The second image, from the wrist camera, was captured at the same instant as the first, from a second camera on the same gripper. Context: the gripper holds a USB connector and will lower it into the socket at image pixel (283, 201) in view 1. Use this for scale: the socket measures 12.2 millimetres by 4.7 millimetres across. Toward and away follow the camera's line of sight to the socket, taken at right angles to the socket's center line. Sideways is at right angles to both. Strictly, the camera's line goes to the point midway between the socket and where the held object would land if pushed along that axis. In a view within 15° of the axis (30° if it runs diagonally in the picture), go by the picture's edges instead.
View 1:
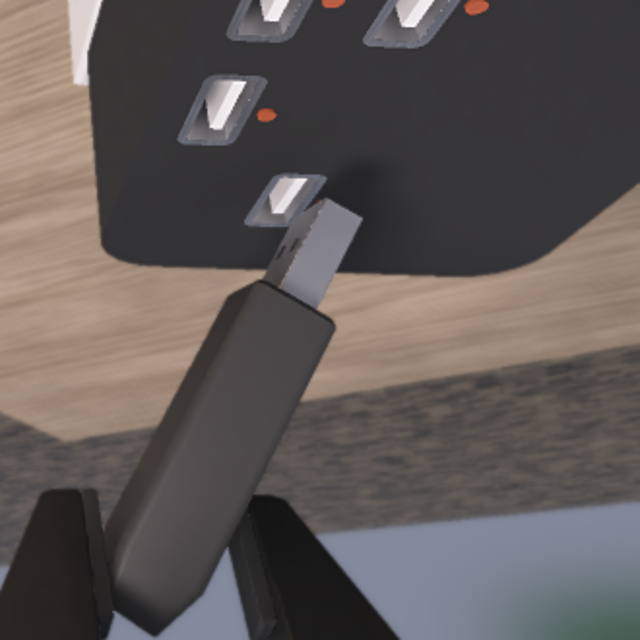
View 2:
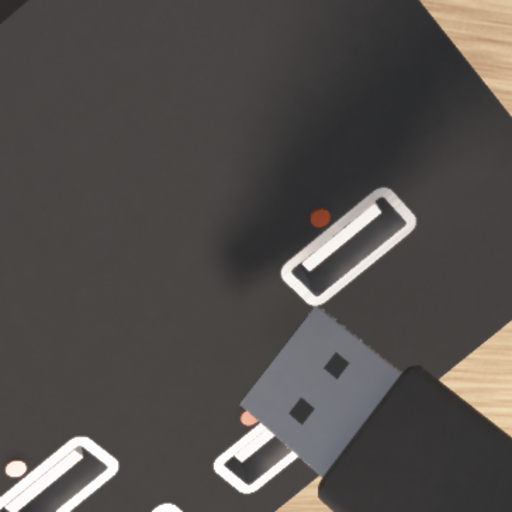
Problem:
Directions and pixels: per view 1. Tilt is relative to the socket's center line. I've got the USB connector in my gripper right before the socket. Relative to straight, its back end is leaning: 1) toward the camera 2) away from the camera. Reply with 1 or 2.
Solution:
2
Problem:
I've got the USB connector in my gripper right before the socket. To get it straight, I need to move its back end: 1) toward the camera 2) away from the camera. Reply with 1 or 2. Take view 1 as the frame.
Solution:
1
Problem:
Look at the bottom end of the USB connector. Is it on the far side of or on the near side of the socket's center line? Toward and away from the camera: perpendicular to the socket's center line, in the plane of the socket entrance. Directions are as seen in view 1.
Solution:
Near side
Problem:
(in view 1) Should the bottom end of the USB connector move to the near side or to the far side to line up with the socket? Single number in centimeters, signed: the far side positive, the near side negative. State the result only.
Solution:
0.99
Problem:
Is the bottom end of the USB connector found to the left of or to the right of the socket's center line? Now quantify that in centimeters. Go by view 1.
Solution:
Right, 0.46 cm
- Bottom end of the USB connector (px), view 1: (327, 216)
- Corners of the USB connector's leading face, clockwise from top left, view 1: (294, 216), (326, 195), (364, 216), (328, 236)
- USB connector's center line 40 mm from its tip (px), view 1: (162, 535)
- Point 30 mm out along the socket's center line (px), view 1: (329, 439)
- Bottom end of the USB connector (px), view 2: (284, 357)
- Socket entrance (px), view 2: (349, 247)
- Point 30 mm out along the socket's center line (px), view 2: (451, 435)
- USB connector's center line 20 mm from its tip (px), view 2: (441, 489)
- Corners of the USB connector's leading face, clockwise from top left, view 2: (315, 302), (329, 314), (254, 412), (237, 403)
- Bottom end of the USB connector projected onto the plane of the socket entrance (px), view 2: (266, 313)
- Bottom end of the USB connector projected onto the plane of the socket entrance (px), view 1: (314, 158)
